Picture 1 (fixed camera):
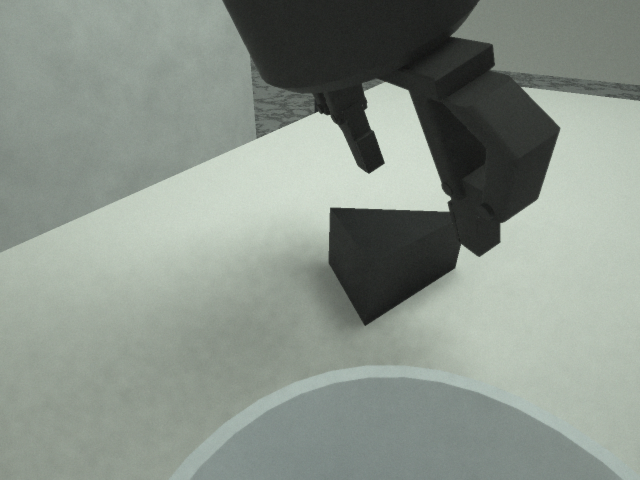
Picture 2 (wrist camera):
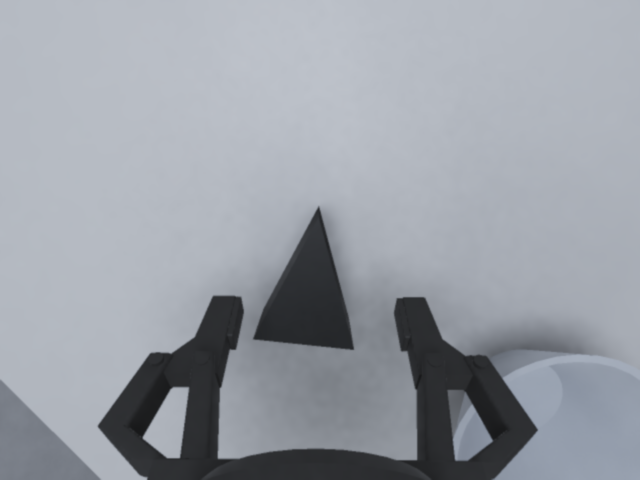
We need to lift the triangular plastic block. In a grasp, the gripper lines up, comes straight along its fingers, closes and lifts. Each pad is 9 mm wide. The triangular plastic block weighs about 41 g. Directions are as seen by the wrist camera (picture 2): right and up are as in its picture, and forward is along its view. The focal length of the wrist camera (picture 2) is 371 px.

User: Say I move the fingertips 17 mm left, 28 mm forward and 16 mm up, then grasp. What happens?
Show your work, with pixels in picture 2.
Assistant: Open fingertips: (220, 260) and (347, 261)
Their height above the table: 16 mm
Way in: clear.
The fingers overlap it by 20 mm from their tips.
Width at the pads: 26 mm
Once gripped, the pads press on it about 20° from head-on.
Weight: about 41 g
Center of mass: (309, 291)
The pads can hold that.
Answer: It's held firmly, and lifts cleanly.
